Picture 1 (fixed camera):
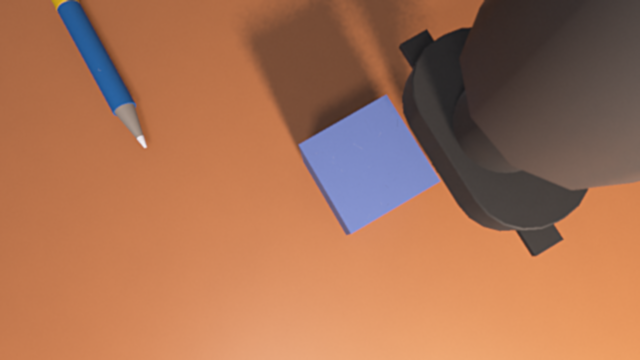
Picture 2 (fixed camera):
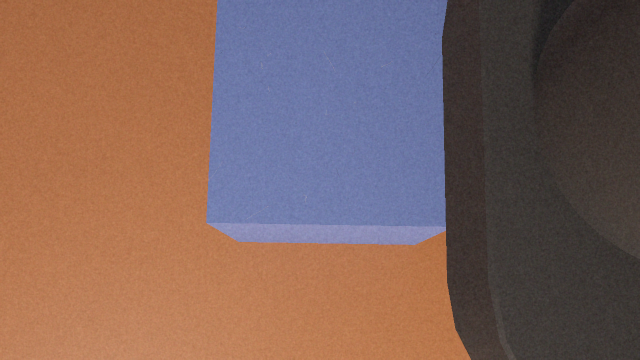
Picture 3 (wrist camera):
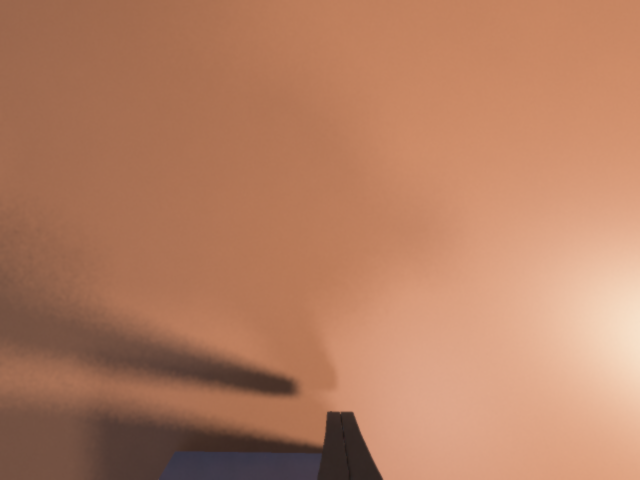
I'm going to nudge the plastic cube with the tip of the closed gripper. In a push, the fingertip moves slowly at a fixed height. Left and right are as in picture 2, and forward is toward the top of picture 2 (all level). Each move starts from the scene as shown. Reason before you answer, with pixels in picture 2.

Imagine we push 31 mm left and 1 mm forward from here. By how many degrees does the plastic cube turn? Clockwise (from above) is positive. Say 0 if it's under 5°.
Center of mass: (329, 135)
Path: (473, 216) to (382, 214)
Looking along the push, its line passes 22 mm left of the center of mass.
Pushing on the left turns it clockwise.
Answer: 14

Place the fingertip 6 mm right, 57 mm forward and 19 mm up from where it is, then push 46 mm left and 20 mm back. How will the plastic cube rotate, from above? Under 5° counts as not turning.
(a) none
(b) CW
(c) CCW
Center of mass: (329, 135)
Path: (499, 35) to (360, 94)
Looking along the push, its line passes 9 mm right of the center of mass.
Pushing on the right turns it counterclockwise.
Answer: c

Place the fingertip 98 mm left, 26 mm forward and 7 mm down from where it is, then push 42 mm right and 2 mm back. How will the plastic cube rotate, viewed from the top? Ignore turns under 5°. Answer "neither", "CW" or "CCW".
Center of mass: (329, 135)
Path: (195, 147) to (310, 153)
The line of the push goes through the center of mass.
That leaves almost no lever to turn it.
Answer: neither

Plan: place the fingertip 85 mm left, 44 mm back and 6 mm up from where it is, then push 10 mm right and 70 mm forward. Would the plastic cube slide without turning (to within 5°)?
Center of mass: (329, 135)
Path: (218, 350) to (253, 137)
Looking along the push, its line passes 26 mm left of the center of mass.
Pushing on the left turns it clockwise.
Answer: No

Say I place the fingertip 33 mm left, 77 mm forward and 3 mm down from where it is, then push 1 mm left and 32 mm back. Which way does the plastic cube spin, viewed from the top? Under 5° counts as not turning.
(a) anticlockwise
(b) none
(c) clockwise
Center of mass: (329, 135)
Path: (372, 10) to (372, 94)
Looking along the push, its line passes 15 mm left of the center of mass.
Pushing on the left turns it clockwise.
Answer: c
